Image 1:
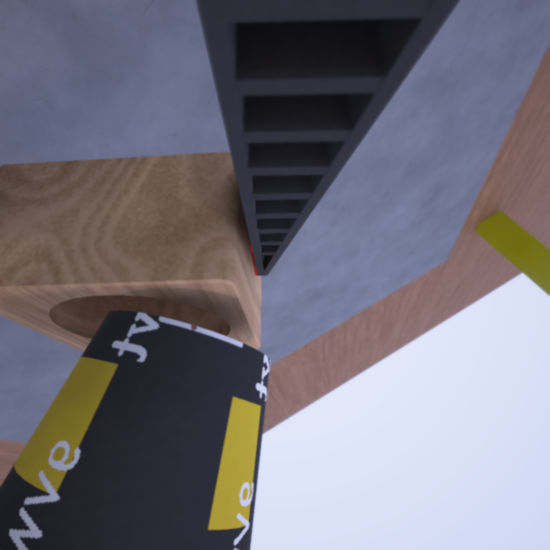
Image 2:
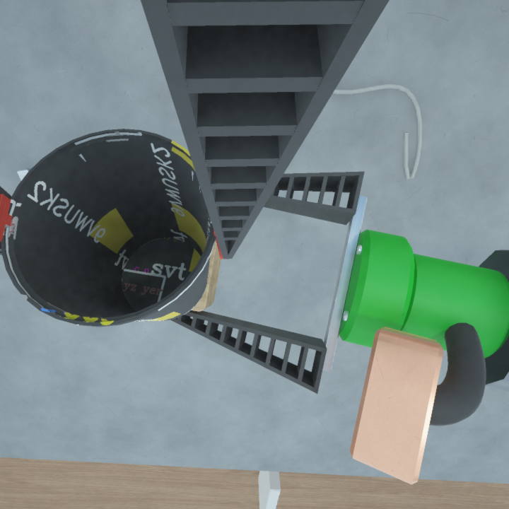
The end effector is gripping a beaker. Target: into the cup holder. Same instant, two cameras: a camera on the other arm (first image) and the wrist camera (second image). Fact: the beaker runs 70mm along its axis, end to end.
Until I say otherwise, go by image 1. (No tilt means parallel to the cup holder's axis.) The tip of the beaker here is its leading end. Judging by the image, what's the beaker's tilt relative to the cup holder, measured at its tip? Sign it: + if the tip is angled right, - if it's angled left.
13°
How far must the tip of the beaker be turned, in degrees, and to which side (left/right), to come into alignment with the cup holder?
13 degrees, left
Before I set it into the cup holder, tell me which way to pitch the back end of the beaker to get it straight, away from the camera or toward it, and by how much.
Toward the camera by 7°
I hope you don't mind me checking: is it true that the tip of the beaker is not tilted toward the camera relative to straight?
No
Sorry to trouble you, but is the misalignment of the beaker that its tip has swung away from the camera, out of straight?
No
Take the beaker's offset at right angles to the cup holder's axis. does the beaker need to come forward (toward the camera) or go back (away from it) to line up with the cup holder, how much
back, 14.3 mm
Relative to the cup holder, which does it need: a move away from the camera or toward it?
away
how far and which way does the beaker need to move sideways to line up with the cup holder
12.7 mm left
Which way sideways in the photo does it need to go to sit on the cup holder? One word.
left
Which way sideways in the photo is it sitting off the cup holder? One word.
right
